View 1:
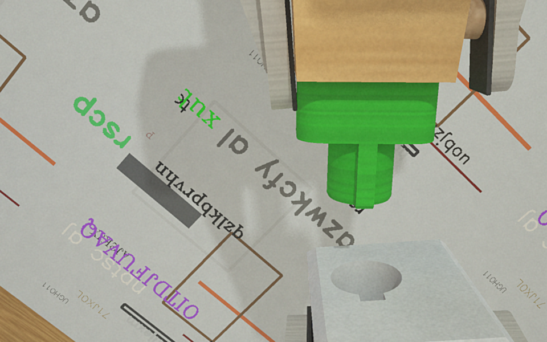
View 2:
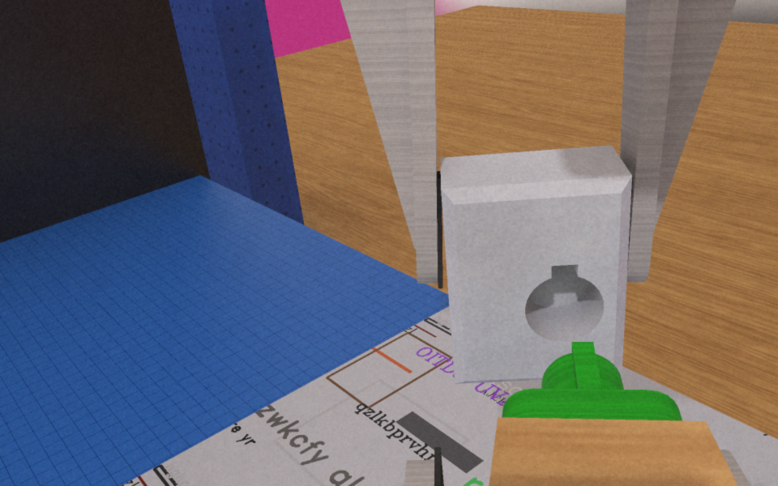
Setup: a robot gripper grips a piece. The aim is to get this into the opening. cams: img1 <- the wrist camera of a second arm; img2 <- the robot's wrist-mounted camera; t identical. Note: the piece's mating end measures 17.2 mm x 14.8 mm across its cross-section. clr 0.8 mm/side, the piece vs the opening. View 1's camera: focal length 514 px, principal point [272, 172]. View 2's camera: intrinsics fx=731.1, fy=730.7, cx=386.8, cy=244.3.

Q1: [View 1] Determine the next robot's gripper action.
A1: Tilt the piece's rear end 4.9° left, pivoting on its tip. Shift the piece 1.0 mm right and 4.9 mm closer to the camera. Then slide it straight in.
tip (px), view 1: [358, 195]
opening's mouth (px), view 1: [365, 276]
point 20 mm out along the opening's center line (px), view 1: [362, 195]
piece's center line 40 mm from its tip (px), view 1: [367, 14]
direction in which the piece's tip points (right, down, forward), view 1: [0.00, 0.96, 0.27]
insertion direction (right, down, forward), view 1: [0.09, 0.95, 0.29]
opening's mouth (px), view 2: [564, 309]
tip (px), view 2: [581, 381]
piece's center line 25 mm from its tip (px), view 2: [594, 479]
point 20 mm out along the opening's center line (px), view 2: [581, 365]
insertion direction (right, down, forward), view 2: [0.06, -0.44, 0.89]
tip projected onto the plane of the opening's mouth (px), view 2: [565, 329]
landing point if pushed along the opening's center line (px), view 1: [361, 266]
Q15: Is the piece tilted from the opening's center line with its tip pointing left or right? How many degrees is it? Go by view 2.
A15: right, 5.2°
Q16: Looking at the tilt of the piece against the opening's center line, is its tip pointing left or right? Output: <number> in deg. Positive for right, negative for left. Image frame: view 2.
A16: 5.2
